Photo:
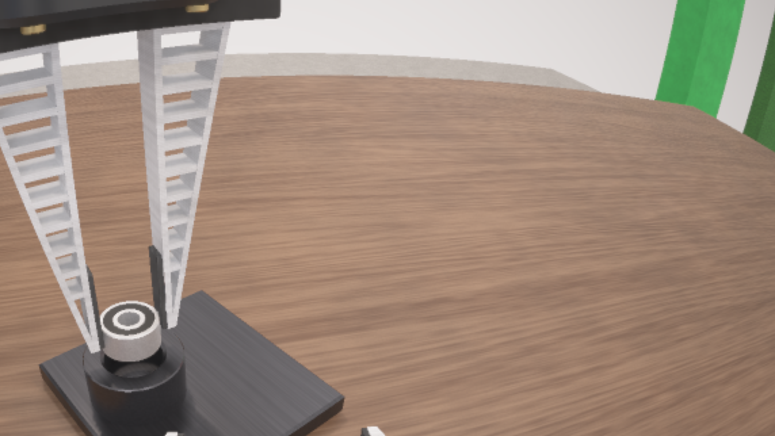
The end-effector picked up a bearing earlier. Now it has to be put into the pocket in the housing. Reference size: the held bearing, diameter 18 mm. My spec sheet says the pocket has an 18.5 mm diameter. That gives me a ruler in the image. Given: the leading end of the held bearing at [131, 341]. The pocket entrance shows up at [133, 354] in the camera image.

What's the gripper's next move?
It's lined up and straight, so push it straight in.

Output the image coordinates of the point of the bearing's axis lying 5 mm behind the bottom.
[129, 328]

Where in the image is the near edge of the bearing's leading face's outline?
[133, 361]

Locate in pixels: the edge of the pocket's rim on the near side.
[135, 374]

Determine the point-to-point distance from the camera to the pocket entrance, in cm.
17.6 cm

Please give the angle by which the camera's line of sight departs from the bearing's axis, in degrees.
50°

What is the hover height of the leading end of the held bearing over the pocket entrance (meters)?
0.0048 m

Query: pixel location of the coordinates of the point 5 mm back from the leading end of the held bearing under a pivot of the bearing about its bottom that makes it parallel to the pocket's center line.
[129, 328]
